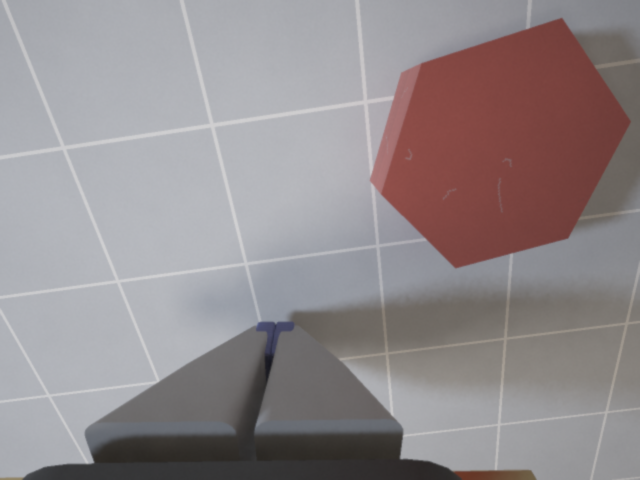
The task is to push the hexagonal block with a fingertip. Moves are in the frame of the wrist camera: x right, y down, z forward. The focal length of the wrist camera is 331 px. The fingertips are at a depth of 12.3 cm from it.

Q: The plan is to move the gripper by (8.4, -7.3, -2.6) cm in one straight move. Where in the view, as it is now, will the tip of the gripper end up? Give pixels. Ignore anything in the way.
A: (551, 121)

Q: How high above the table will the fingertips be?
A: 0.8 cm

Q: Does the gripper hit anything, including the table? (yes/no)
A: yes
